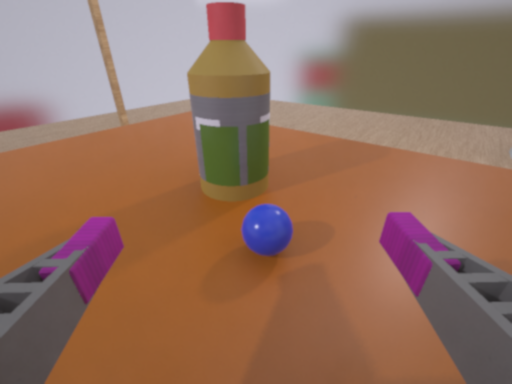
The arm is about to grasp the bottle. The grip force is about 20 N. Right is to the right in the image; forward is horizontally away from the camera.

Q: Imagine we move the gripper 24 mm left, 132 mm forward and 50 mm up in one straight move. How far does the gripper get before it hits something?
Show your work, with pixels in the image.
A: Path of the gripper's tip: [252, 230] to [220, 62]
Height above the table: 59 mm to 108 mm
Nothing is in the way.
Answer: All the way
